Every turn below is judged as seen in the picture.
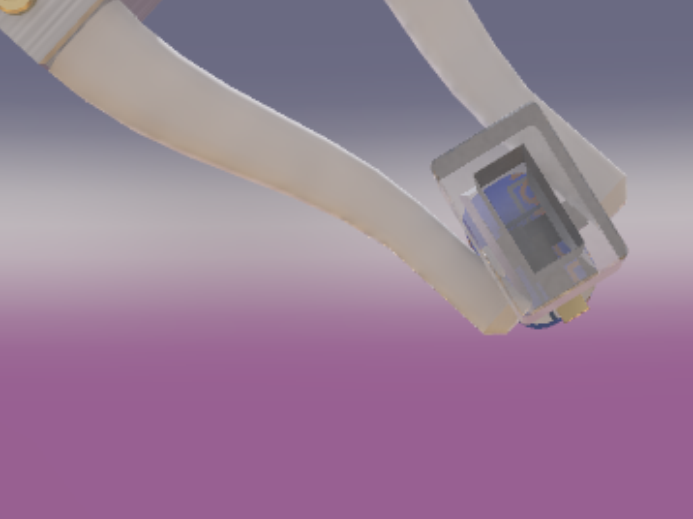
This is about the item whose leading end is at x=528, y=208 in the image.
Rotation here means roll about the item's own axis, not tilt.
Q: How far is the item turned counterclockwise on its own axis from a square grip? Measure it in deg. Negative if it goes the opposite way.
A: -16

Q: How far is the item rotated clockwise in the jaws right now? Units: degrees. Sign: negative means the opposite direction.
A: 16
